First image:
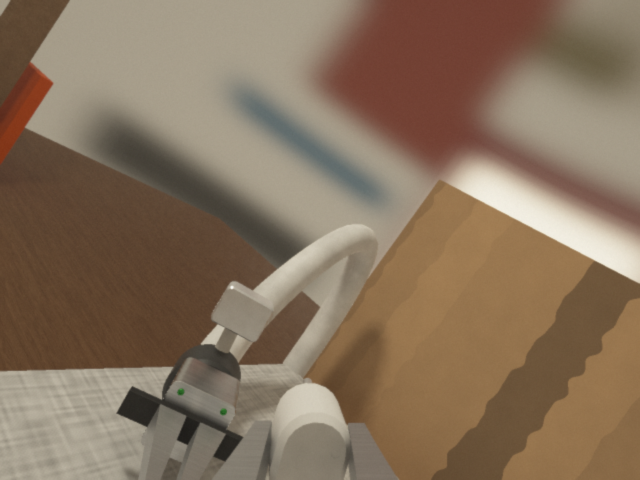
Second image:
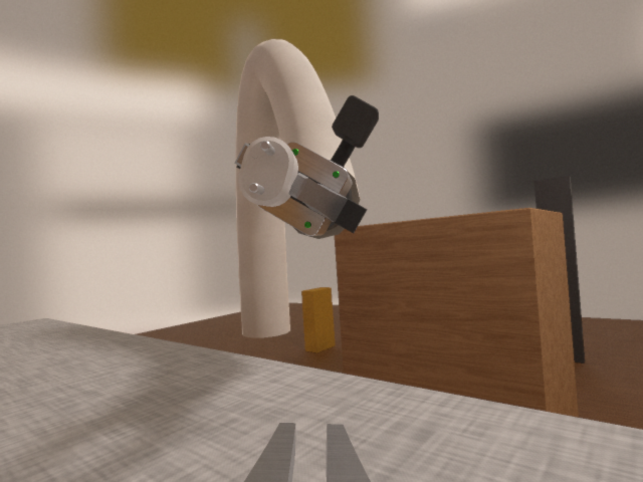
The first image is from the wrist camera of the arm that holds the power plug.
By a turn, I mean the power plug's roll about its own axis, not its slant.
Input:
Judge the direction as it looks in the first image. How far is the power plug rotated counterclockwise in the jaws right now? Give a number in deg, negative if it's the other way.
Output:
-14

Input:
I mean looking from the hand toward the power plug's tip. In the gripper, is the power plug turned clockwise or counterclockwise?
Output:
Clockwise

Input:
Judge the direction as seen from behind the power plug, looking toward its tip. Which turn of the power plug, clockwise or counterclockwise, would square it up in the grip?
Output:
Counterclockwise

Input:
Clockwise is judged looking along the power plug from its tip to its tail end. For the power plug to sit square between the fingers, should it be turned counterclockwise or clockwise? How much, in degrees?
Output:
Clockwise, 14°
